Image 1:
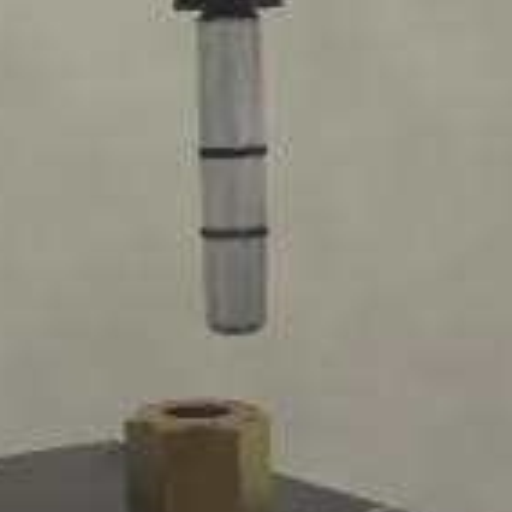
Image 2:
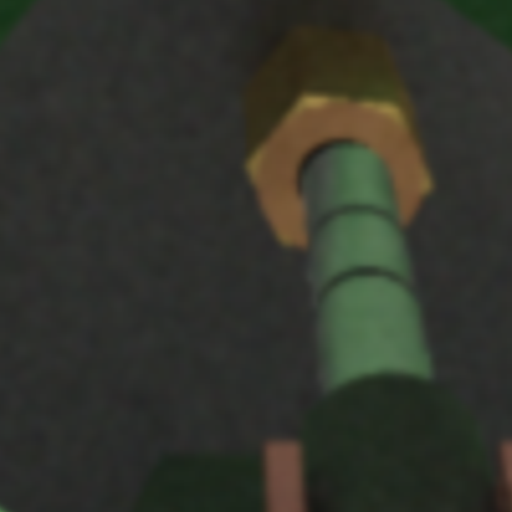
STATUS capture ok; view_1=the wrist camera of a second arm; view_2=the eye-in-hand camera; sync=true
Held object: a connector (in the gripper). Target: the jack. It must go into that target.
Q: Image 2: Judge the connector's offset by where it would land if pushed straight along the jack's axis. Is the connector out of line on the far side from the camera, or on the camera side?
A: On the camera side, 4 mm.
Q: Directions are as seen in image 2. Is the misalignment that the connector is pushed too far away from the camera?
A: No
